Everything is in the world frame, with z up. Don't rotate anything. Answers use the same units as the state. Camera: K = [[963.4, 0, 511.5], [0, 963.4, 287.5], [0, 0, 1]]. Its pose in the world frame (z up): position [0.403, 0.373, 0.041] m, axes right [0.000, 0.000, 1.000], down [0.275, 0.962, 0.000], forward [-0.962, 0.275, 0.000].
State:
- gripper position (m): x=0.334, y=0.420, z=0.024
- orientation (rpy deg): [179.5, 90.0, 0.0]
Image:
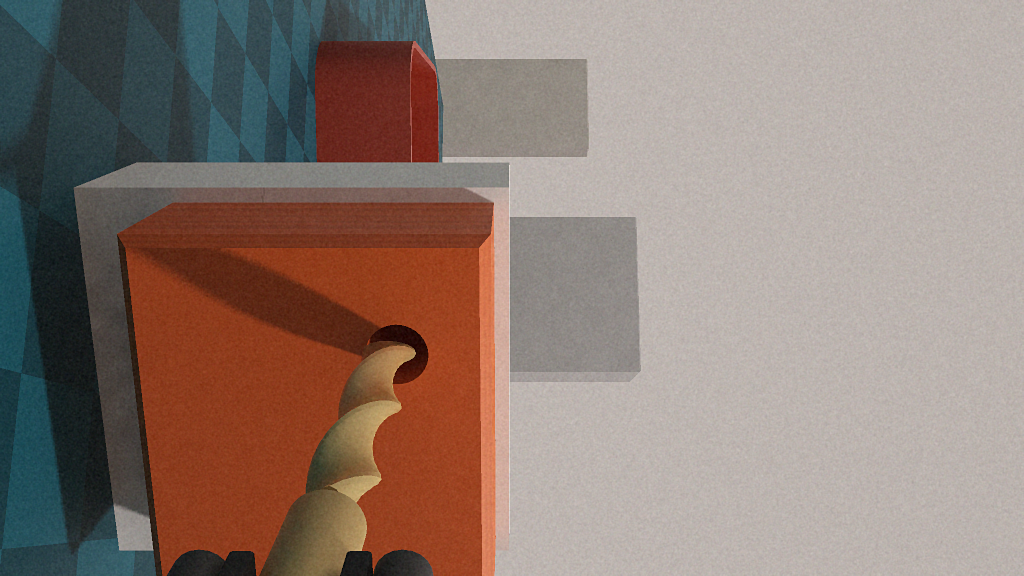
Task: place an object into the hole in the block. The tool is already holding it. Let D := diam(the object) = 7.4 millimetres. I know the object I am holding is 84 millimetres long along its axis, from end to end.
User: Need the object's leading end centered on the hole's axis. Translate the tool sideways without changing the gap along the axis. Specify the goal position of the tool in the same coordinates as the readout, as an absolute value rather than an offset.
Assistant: x=0.334, y=0.420, z=0.025
